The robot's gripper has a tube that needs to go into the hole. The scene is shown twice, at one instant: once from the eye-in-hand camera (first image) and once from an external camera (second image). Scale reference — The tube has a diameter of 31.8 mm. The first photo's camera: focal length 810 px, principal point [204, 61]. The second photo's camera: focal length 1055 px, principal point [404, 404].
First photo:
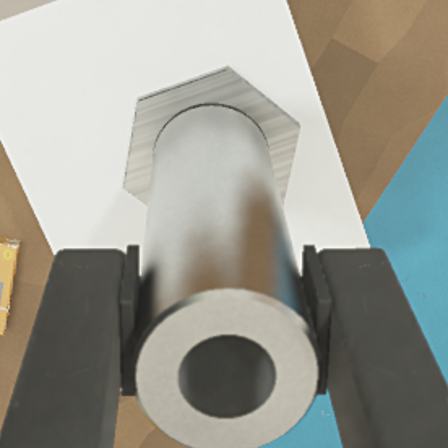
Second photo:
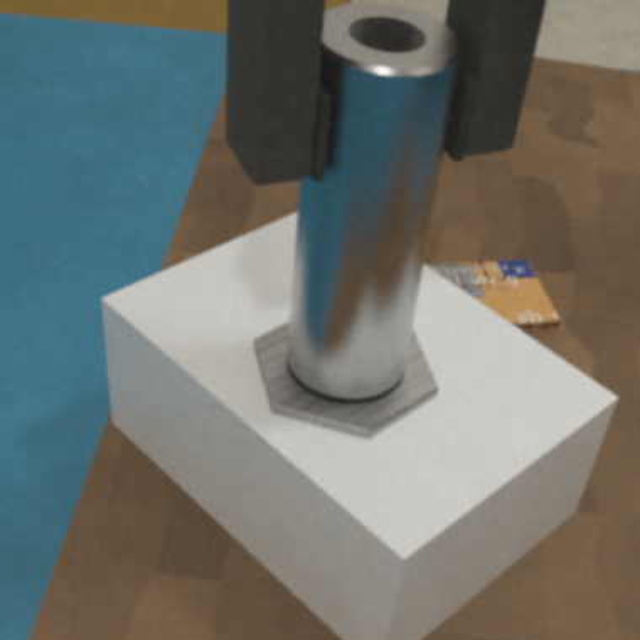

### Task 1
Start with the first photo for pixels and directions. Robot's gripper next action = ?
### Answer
It's lined up and straight, so guide it straight in.
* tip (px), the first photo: [211, 161]
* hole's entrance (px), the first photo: [211, 158]
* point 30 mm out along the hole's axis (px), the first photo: [214, 207]
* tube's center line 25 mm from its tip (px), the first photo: [214, 201]
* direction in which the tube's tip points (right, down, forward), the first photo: [-0.02, -0.28, 0.96]
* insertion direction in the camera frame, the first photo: [-0.02, -0.28, 0.96]
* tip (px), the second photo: [346, 356]
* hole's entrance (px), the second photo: [345, 362]
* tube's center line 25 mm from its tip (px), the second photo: [356, 282]
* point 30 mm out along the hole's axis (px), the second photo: [357, 273]
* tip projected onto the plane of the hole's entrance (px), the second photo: [346, 362]
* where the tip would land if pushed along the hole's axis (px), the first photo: [210, 158]
